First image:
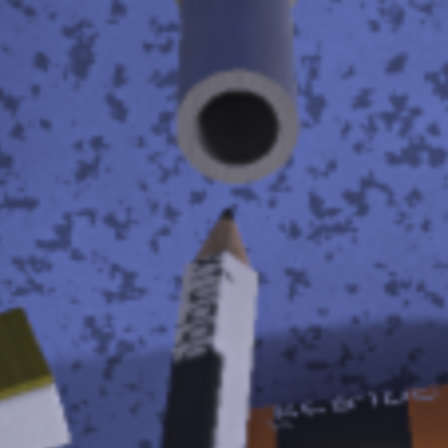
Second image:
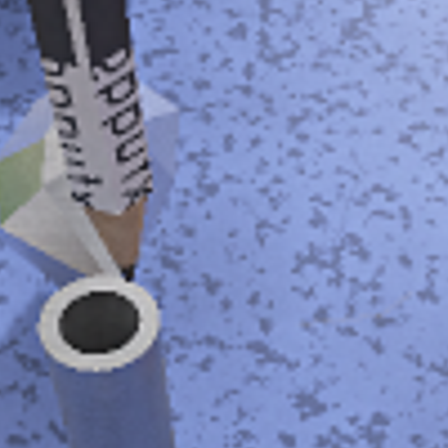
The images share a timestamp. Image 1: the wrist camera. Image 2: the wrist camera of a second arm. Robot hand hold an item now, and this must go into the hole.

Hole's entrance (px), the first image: (237, 128)
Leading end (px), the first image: (227, 211)
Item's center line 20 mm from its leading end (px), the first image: (217, 304)
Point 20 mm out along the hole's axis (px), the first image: (237, 213)
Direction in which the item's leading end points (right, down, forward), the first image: [0.07, -0.62, 0.78]
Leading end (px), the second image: (129, 279)
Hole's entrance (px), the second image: (99, 322)
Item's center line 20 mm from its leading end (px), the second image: (106, 155)
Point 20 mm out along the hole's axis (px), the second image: (76, 206)
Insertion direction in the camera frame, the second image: [-0.01, 0.56, 0.83]
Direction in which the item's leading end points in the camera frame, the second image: [0.00, 0.52, 0.86]
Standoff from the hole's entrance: 10.4 mm
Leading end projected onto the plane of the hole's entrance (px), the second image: (138, 335)
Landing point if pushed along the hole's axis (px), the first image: (227, 167)
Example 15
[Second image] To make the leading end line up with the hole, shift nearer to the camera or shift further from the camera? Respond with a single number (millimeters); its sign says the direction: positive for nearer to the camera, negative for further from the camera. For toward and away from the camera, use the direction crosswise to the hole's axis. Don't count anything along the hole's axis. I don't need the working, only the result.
-3.0
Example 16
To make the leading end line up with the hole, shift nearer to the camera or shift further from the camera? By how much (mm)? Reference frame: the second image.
Further, 3.0 mm
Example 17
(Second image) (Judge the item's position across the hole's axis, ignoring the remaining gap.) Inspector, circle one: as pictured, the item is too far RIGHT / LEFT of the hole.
Right
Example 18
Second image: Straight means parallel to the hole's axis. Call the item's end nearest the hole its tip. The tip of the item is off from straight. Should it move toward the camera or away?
toward
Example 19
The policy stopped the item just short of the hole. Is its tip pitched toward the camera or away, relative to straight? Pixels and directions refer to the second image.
Its tip is pitched away from the camera.
